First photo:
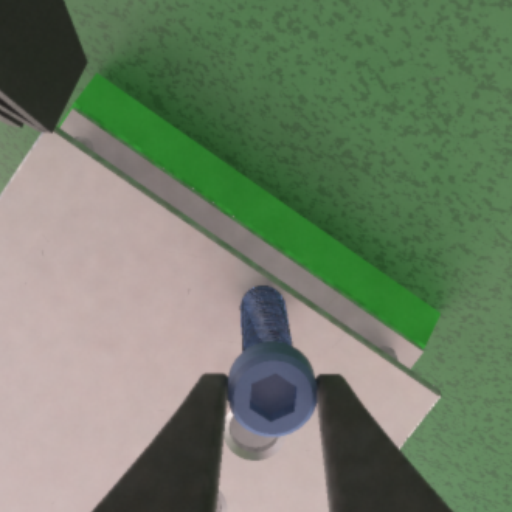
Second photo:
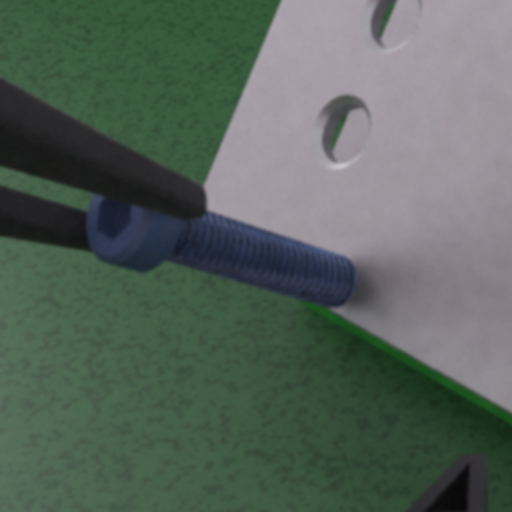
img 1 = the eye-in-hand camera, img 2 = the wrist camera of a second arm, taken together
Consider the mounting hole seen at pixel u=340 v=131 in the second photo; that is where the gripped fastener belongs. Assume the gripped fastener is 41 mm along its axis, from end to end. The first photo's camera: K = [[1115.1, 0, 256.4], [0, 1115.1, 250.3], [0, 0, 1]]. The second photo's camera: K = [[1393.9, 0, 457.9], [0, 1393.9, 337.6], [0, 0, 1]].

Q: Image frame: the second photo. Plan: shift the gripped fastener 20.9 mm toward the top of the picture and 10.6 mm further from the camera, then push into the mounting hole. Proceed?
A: Not yet. Tilt the gripped fastener's back end 3° nearer to the camera, pivoting on its tip. Then make that move, and guide it straight in.
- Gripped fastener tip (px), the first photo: [262, 306]
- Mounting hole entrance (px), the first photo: [254, 430]
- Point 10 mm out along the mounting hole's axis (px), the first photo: [254, 453]
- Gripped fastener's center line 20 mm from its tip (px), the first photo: [267, 345]
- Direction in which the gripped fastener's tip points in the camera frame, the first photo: [-0.03, -0.26, 0.97]
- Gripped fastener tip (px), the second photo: [338, 282]
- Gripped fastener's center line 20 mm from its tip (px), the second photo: [237, 251]
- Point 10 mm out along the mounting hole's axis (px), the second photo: [296, 112]
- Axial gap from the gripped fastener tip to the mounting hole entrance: 1.2 mm
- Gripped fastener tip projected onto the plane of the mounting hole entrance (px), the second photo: [343, 284]
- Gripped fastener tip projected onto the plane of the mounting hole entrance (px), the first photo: [262, 304]
